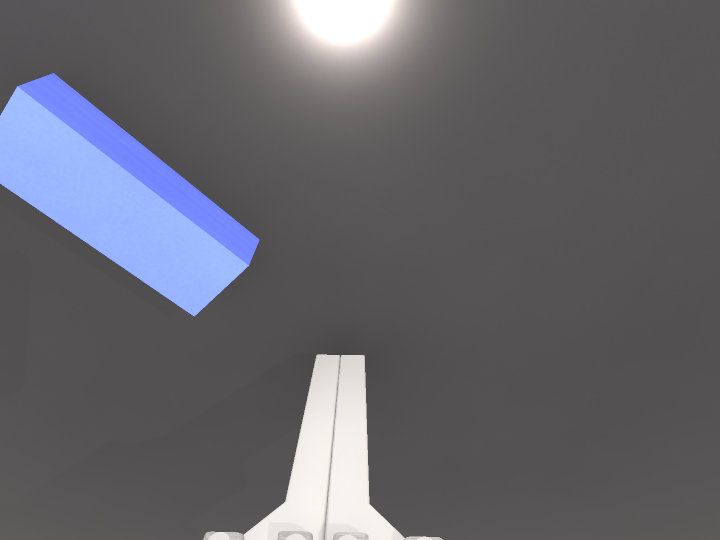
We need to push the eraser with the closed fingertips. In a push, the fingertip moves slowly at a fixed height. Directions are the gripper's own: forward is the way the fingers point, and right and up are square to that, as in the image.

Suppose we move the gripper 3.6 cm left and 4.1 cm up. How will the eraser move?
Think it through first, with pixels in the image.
The push goes from [341, 380] to [198, 268].
In the image, it goes mostly left.
The center of mass is at [130, 205]. Projected to the push's height, it's at [127, 208].
The push's line passes through the center of mass.
Pushing left, through the center of mass, slides it with almost no turn.
Answer: It slides along with almost no turn.

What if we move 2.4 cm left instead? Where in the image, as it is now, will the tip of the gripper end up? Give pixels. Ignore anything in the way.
[265, 379]

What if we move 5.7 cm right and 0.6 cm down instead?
[525, 395]
